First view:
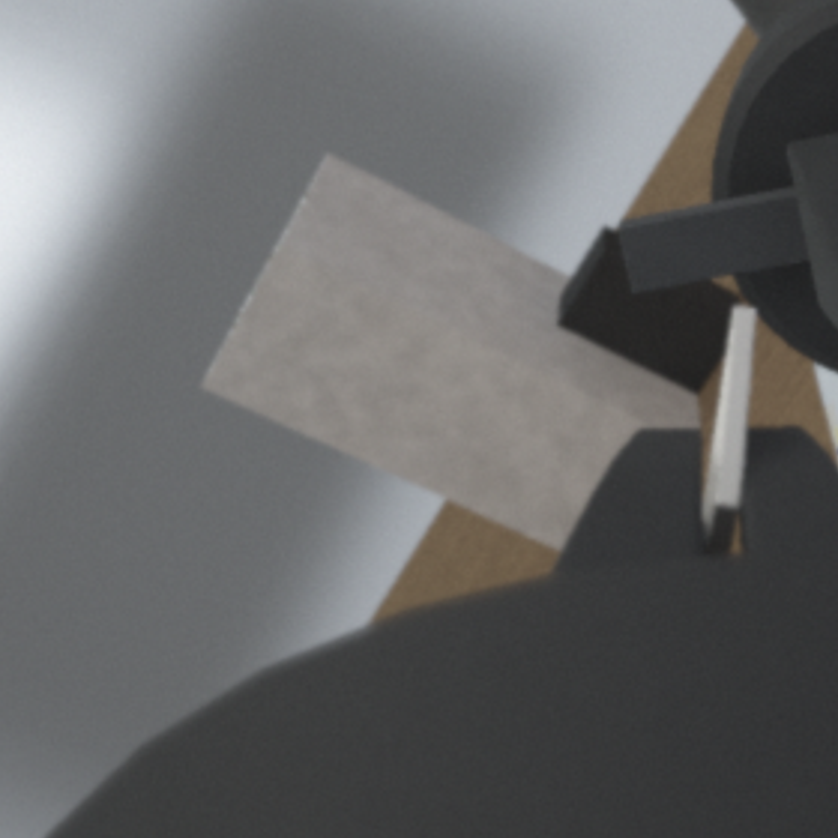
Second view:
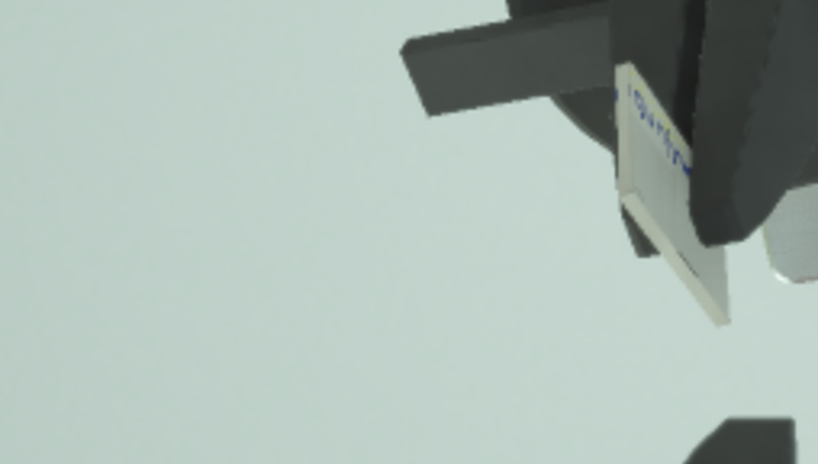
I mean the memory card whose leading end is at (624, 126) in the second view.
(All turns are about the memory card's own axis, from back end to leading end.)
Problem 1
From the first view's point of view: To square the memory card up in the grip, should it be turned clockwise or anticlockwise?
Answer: Anticlockwise

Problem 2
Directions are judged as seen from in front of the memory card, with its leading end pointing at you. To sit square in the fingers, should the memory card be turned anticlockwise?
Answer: No

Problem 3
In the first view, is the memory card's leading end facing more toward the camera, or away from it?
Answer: Away
